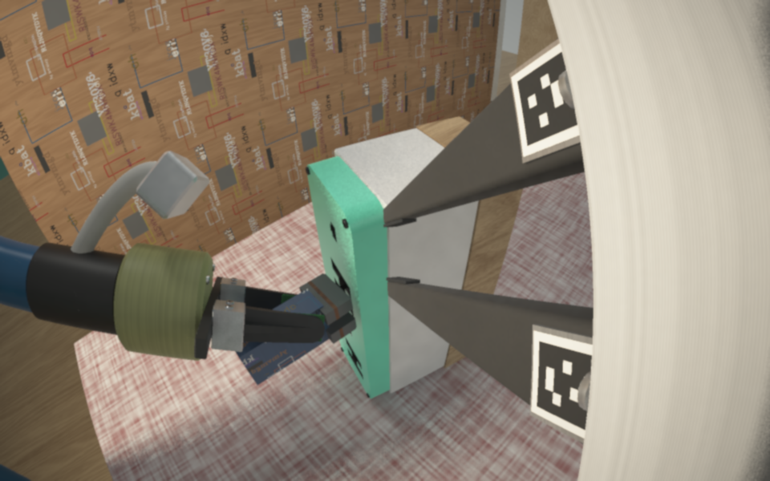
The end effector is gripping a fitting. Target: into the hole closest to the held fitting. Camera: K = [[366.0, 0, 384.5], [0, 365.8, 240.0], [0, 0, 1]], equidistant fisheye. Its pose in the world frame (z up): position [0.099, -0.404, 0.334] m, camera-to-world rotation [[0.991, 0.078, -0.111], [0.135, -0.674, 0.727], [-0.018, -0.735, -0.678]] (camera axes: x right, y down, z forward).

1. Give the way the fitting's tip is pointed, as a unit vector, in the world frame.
[0.66, 0.75, 0.00]

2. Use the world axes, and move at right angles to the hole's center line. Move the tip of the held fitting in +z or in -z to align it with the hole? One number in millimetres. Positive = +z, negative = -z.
-0.2

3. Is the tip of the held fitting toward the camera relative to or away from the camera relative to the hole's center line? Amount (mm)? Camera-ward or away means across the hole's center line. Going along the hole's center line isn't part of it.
Unclear from this view: probably between 10.0 mm toward and 5.0 mm away. A closer look or another angle would help.

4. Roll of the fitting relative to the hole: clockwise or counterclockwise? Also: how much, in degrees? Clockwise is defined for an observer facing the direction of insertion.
Counterclockwise, 4°

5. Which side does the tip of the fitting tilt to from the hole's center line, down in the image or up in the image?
Up

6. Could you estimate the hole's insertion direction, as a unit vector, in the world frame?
[0.81, 0.59, 0.00]

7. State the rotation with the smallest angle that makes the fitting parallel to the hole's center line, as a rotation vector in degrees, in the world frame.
[0, 0, -12]

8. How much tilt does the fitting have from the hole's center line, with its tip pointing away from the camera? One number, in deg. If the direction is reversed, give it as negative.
8

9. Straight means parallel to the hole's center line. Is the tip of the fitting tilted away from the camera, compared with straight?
Yes

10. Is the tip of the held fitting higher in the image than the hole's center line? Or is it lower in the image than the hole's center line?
Lower

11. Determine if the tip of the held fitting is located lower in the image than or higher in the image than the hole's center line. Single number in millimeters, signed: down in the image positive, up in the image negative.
7.7

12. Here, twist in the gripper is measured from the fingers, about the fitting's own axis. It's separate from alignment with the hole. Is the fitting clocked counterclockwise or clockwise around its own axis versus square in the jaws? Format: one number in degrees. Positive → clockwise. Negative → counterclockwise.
29
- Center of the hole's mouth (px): (342, 287)
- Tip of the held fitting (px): (340, 300)
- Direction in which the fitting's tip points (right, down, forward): [0.76, -0.45, 0.47]
